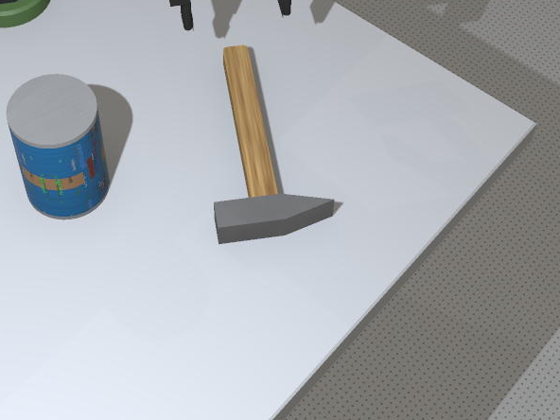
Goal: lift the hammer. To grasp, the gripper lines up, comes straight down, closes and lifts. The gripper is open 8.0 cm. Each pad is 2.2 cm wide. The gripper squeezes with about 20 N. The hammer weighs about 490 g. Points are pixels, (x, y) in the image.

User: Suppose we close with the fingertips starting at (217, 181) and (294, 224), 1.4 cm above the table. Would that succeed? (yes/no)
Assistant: no
